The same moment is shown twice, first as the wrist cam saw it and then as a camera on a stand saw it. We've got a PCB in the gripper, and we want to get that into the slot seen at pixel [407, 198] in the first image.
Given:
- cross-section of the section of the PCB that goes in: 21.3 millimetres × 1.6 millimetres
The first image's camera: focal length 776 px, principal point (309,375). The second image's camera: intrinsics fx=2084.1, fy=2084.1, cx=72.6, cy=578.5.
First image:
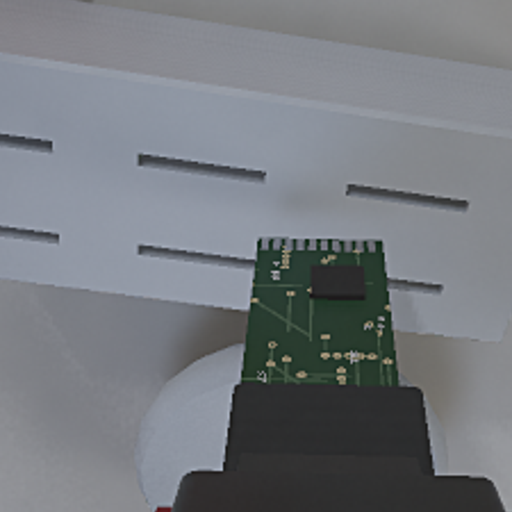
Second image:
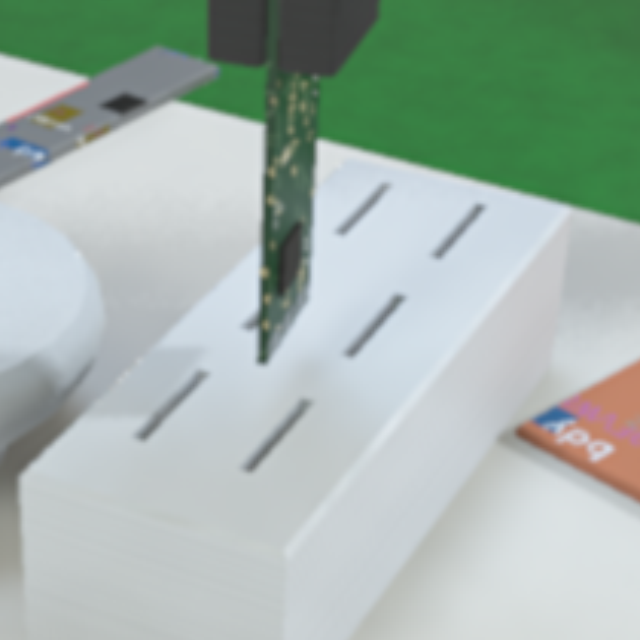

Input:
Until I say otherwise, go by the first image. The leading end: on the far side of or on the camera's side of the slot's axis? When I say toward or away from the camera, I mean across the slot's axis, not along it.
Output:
Far side
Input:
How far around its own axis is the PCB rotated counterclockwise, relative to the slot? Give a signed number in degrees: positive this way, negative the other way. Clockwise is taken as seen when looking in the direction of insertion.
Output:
7
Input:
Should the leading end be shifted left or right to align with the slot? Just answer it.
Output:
Right
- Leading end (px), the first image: (320,242)
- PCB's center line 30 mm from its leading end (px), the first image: (319,350)
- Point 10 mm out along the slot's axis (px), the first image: (412,226)
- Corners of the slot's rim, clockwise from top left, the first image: (347,183), (470,201), (466,212), (345,195)
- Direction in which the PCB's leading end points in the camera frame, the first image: [0.01, -0.65, 0.76]
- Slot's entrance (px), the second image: (277,434)
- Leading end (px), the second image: (283,331)
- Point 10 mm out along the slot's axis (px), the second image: (279,378)
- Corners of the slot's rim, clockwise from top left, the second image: (301,397), (314,401), (251,473), (237,469)
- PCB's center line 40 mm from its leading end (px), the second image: (293,88)
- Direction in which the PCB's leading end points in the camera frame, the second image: [0.03, 0.79, 0.61]
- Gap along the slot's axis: 0.0085 m
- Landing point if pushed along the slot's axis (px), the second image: (281,378)
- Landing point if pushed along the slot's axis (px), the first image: (320,218)
